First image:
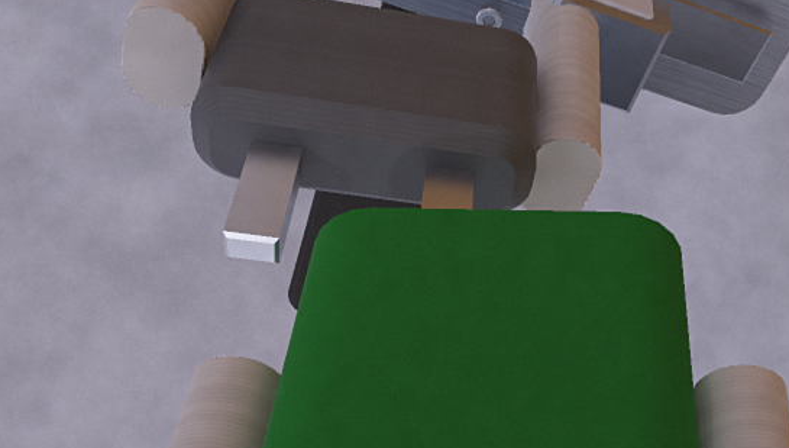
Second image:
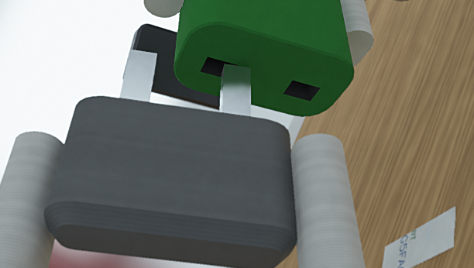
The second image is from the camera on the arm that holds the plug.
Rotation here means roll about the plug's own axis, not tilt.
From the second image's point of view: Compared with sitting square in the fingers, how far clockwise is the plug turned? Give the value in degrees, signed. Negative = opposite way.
10
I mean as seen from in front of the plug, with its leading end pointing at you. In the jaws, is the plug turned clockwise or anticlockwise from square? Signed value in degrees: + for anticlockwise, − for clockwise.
10
